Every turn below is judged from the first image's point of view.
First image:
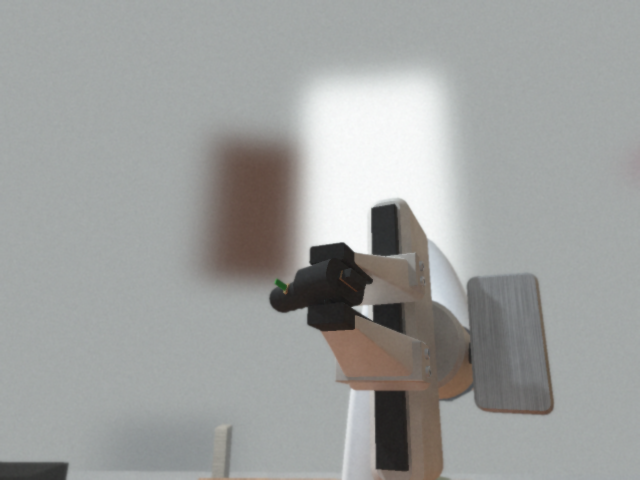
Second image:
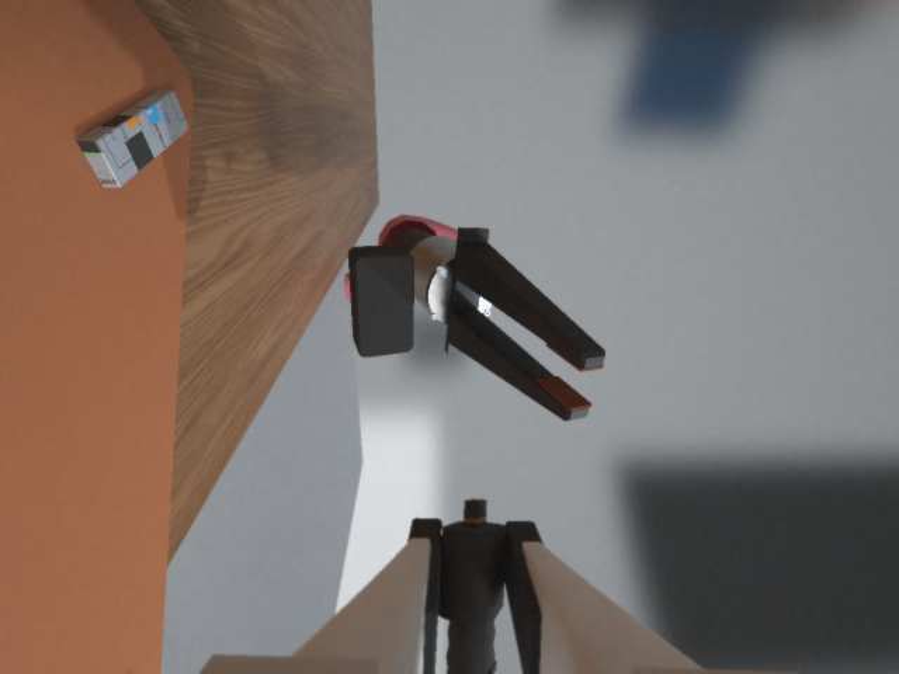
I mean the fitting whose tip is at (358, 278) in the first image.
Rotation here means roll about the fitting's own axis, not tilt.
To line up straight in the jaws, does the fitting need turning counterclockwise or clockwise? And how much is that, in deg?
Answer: 17° counterclockwise
